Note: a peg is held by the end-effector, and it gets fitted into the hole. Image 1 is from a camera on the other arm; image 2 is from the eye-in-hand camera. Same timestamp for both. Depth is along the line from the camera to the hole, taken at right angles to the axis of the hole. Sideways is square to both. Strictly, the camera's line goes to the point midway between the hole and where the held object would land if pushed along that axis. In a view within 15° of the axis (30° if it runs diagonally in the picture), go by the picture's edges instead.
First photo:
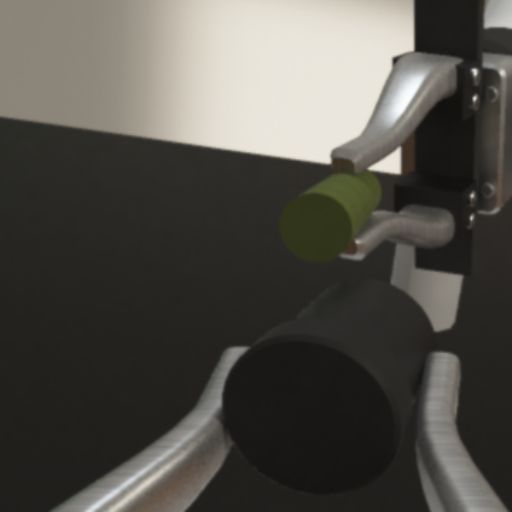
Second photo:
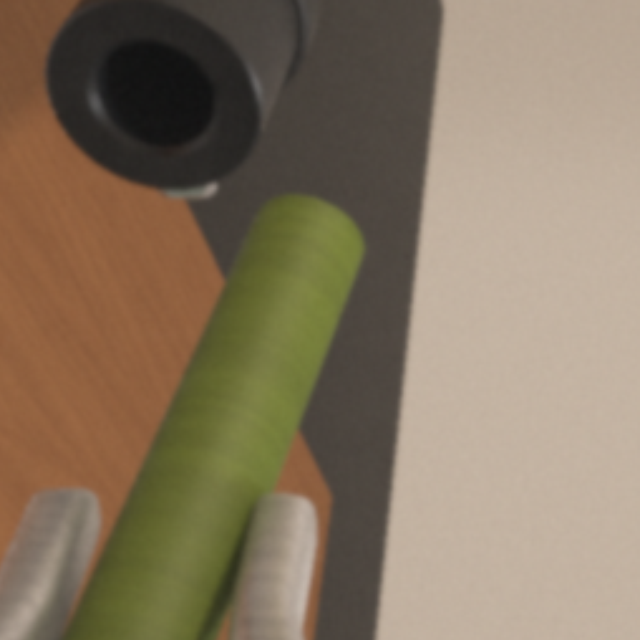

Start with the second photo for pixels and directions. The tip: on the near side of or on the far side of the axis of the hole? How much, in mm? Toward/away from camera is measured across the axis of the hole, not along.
Far side, 4.4 mm
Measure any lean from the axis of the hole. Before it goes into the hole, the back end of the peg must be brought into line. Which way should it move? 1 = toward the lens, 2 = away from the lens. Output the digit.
1
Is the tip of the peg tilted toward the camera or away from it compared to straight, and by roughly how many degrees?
Toward the camera, 13°
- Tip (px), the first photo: (316, 228)
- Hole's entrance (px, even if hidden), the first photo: (370, 341)
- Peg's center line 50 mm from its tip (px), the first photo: (347, 198)
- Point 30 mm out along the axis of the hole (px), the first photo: (408, 292)
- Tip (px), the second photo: (309, 237)
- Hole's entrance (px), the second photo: (153, 99)
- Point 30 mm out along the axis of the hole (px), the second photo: (83, 225)
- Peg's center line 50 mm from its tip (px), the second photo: (175, 556)
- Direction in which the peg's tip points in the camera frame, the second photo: [0.15, -0.74, 0.65]
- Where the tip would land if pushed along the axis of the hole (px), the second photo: (319, 204)
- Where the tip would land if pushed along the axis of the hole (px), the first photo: (301, 238)
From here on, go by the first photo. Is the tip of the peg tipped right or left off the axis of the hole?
Right
